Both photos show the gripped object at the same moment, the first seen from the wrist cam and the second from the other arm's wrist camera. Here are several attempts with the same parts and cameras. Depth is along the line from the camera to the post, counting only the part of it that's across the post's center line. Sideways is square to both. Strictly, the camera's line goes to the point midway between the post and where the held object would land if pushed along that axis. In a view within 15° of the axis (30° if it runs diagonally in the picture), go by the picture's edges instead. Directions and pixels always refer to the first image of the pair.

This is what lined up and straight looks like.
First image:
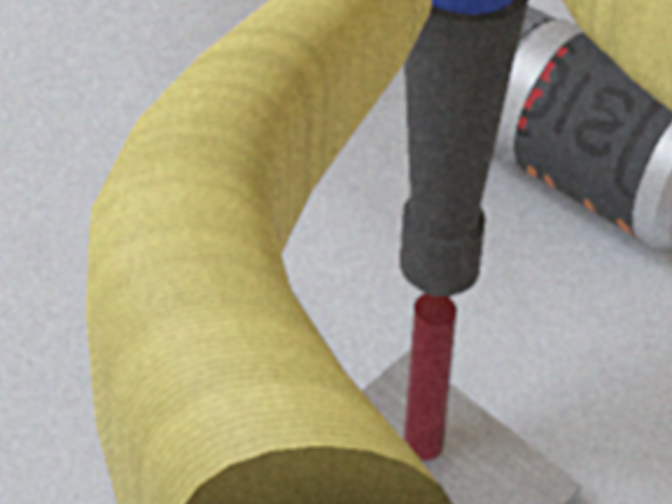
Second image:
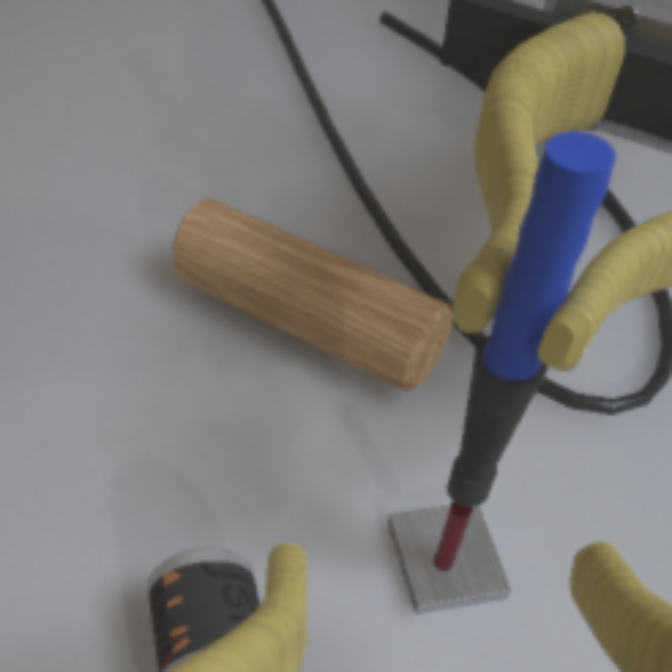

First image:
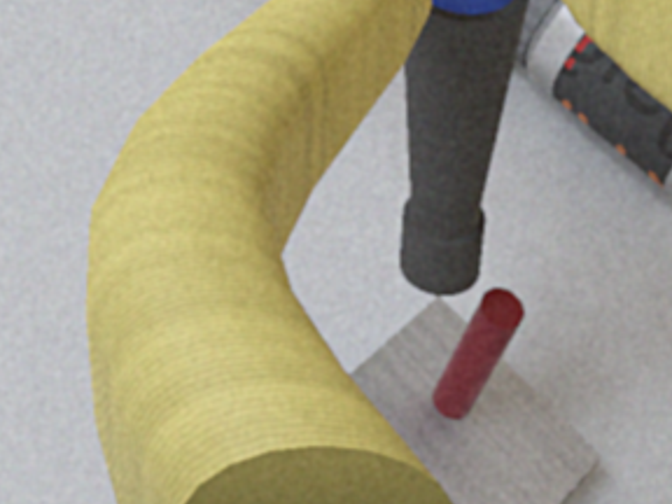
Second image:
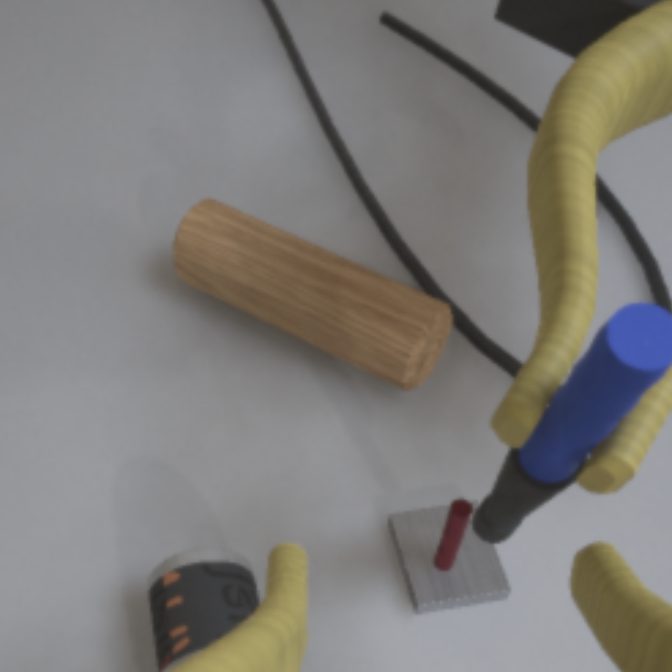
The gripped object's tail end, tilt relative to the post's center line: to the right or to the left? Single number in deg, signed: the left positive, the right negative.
14
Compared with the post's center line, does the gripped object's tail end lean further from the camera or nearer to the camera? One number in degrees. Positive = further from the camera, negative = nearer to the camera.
8

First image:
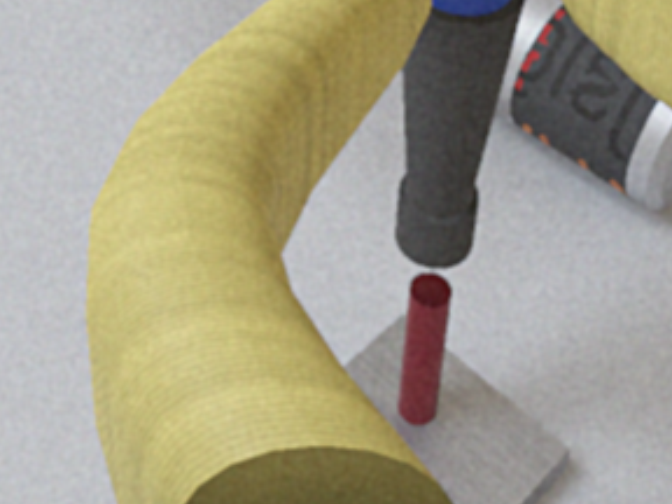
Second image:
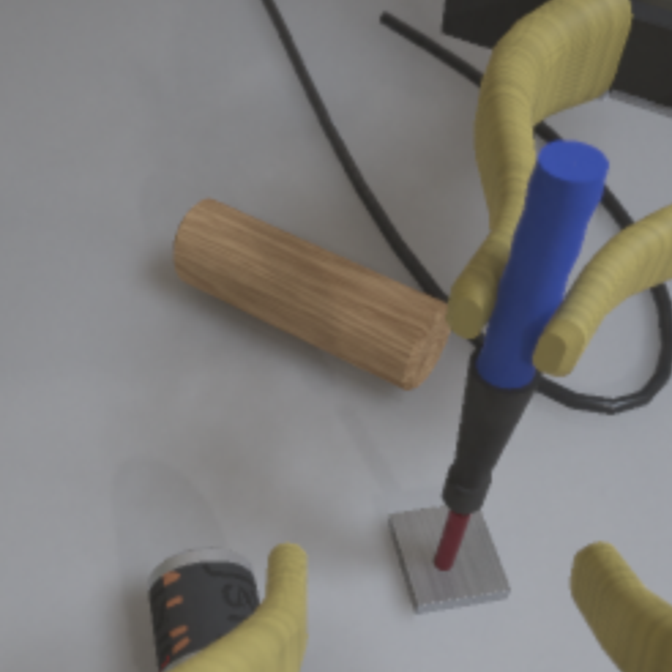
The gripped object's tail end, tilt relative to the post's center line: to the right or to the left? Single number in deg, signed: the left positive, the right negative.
0
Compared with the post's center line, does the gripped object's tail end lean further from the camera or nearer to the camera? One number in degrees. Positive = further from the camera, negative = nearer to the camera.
0

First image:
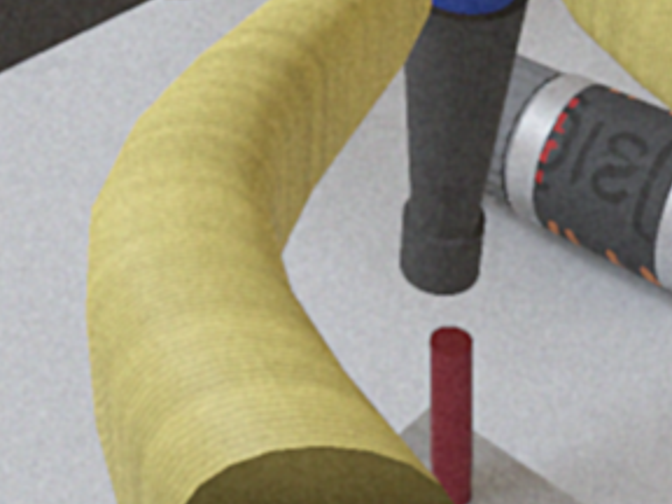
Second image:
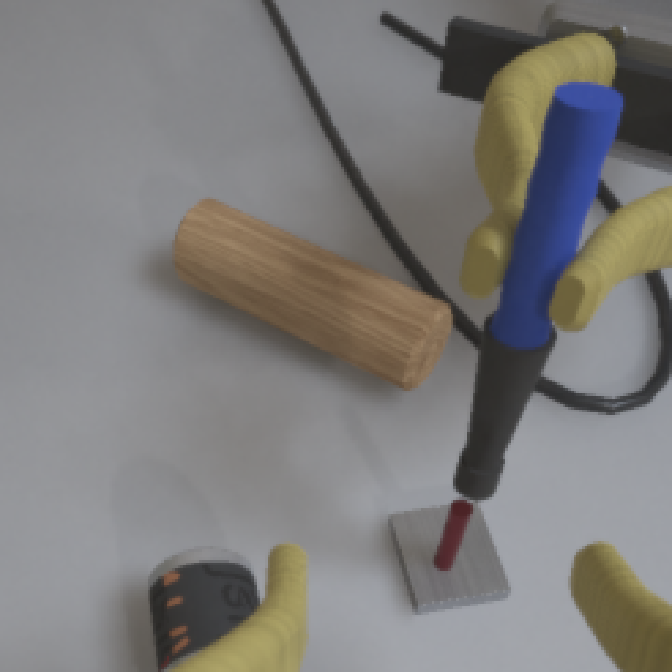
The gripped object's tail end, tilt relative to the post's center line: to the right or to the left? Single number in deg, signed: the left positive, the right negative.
-4
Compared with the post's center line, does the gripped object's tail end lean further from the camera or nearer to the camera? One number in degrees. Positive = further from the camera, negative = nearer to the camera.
-6
